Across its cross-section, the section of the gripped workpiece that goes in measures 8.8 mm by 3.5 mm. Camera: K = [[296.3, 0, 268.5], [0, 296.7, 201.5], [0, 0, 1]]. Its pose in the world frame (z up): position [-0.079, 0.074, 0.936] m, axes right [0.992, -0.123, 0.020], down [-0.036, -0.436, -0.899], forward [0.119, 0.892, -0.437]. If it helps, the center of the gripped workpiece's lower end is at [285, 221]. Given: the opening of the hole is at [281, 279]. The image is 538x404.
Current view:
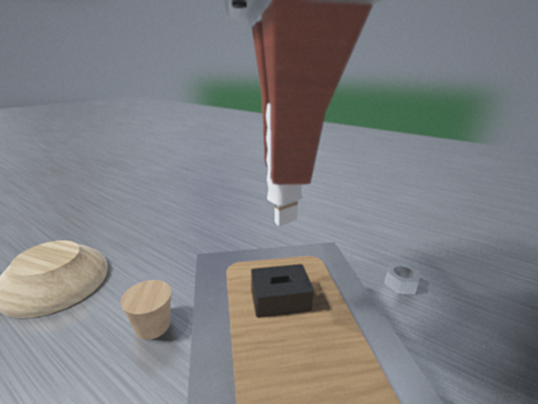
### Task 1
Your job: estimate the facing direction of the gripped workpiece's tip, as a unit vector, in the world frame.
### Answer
[0.03, -0.02, -1.00]

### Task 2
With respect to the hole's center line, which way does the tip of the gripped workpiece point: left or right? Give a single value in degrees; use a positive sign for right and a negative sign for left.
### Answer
+1.9

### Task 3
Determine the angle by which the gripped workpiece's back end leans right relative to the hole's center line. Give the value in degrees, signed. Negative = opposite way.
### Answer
-1.9

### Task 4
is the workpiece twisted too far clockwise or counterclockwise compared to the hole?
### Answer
counterclockwise

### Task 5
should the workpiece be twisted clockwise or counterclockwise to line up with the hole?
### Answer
clockwise

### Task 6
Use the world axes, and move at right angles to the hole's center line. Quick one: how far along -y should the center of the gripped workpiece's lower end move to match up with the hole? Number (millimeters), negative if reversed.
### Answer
-0.7

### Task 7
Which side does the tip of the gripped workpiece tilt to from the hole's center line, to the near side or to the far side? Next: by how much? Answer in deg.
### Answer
1.0° to the near side
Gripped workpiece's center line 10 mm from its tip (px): [285, 196]
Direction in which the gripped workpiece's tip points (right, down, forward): [0.01, 0.91, 0.42]
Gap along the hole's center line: 27.8 mm
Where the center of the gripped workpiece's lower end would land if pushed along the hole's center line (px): [282, 280]
